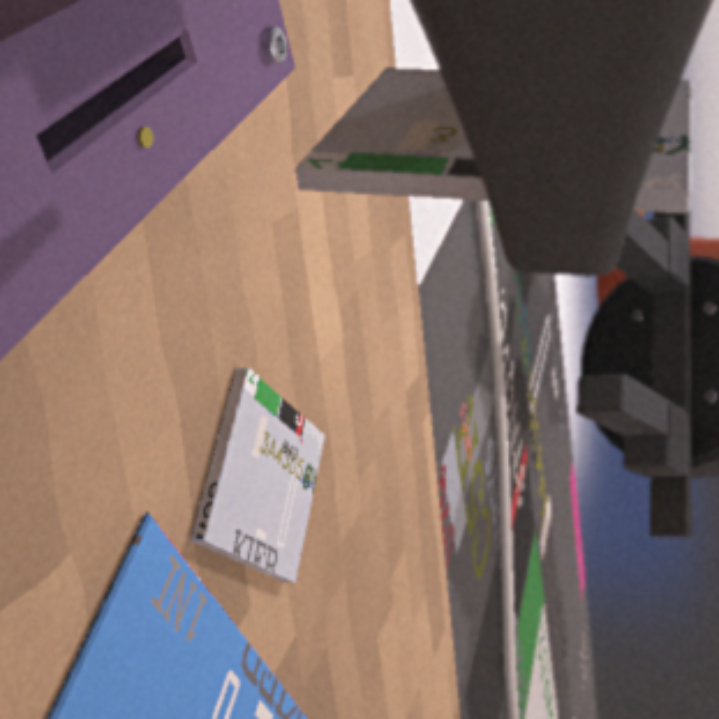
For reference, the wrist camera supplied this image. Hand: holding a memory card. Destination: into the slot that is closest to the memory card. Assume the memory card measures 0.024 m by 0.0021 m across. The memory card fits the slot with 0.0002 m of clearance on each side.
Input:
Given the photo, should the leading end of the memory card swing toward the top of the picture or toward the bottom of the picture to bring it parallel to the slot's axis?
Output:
Down
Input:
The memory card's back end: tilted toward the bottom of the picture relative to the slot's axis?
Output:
Yes
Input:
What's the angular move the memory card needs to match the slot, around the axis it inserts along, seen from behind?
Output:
2 degrees counterclockwise
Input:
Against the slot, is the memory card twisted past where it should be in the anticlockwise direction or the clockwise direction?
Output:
clockwise
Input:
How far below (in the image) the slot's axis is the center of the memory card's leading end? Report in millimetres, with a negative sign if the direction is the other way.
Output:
3.6
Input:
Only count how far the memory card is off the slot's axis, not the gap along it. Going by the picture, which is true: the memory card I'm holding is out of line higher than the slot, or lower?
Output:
lower
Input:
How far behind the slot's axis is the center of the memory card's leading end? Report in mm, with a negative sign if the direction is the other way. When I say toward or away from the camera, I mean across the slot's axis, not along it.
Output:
1.8
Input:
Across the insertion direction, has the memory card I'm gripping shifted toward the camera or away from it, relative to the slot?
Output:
It has shifted away from the camera.
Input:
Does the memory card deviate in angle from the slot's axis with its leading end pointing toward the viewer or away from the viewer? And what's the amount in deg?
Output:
0 deg
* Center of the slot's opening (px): (127, 91)
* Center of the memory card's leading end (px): (346, 121)
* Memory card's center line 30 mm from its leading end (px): (668, 137)
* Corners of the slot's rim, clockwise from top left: (42, 135), (185, 35), (192, 58), (53, 162)
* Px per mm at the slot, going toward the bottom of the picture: 10.7
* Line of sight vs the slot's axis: 56 deg
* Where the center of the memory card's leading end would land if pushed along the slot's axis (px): (142, 128)
